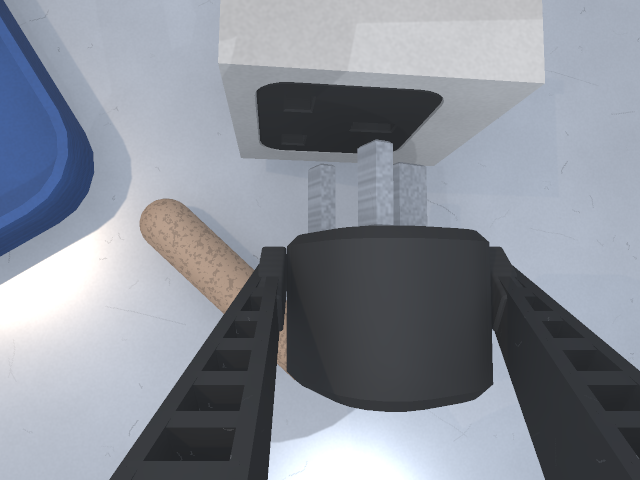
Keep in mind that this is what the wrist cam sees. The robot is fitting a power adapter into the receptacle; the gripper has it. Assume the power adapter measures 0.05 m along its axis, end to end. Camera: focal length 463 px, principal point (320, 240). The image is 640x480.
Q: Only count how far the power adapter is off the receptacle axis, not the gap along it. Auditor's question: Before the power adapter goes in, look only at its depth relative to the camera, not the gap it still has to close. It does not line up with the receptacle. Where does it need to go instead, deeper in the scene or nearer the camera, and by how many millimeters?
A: Nearer the camera, 6 mm
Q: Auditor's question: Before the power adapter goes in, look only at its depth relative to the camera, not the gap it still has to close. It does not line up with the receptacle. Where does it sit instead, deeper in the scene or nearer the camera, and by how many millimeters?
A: Deeper in the scene, 6 mm
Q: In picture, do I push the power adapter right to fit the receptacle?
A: No
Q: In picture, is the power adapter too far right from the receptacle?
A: Yes
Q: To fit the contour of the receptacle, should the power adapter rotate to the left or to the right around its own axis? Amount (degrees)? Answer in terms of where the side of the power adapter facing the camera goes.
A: 22° left
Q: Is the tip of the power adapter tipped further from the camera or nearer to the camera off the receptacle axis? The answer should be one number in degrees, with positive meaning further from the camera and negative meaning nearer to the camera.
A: -2
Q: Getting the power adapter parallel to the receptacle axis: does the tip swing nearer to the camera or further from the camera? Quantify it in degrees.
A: 2° further
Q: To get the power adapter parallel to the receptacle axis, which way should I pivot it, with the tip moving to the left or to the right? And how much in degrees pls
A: 1° right
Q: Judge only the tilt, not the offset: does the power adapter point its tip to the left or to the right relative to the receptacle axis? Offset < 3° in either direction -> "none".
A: none
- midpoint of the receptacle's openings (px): (339, 126)
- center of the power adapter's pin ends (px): (381, 161)
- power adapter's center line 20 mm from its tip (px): (382, 248)
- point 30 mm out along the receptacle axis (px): (338, 263)
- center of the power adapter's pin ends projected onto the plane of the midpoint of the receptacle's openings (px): (381, 133)
